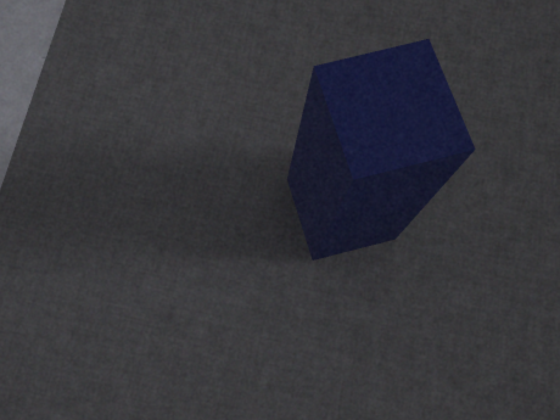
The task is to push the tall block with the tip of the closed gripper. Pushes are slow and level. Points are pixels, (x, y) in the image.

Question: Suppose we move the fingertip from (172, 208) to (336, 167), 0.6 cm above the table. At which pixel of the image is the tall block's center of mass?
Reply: (361, 167)

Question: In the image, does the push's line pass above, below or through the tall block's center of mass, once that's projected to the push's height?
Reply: Above it

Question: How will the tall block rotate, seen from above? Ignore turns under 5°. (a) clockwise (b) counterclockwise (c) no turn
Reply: a
